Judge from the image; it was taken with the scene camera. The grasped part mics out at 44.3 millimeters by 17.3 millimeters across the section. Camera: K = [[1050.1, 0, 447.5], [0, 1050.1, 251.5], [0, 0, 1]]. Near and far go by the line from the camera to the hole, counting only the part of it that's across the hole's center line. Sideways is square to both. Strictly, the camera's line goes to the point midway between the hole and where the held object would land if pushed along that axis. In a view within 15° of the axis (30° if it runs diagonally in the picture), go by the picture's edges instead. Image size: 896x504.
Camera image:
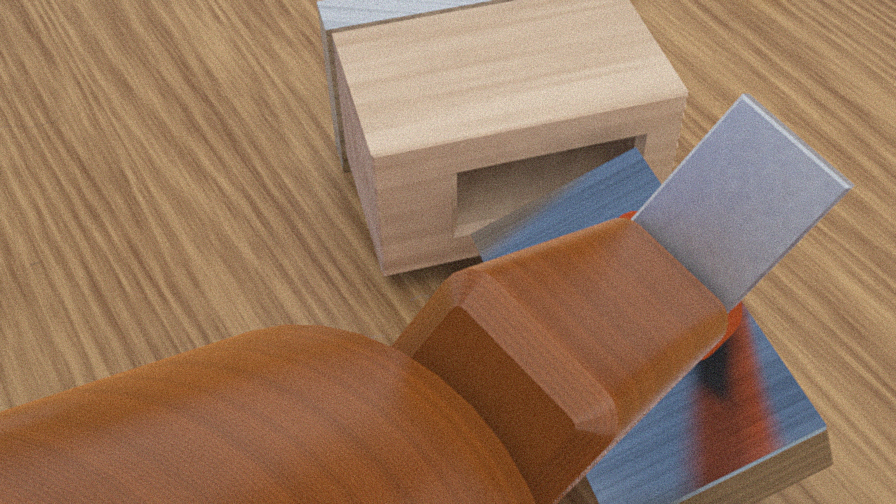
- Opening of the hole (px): x=548, y=186
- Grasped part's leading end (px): x=561, y=210
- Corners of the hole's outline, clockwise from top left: x=458, y=178, x=639, y=140, x=630, y=195, x=459, y=231
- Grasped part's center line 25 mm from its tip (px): x=603, y=283
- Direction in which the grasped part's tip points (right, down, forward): [-0.31, -0.69, 0.65]
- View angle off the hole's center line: 49°
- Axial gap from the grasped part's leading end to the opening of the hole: 9.2 mm
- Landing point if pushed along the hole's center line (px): x=549, y=184
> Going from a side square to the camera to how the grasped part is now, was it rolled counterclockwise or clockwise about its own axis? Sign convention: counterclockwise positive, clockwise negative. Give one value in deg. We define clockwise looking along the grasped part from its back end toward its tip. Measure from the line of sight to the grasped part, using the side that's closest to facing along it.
-3
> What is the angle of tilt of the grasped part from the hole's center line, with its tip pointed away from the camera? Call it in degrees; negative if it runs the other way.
1
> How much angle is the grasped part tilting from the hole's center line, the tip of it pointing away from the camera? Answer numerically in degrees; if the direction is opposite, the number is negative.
1
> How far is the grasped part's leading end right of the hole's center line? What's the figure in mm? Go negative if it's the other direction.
0.5
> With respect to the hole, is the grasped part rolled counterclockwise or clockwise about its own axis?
Counterclockwise
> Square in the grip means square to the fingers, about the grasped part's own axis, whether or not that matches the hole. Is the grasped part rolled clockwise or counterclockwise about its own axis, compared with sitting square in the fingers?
Clockwise
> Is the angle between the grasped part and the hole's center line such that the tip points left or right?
Left
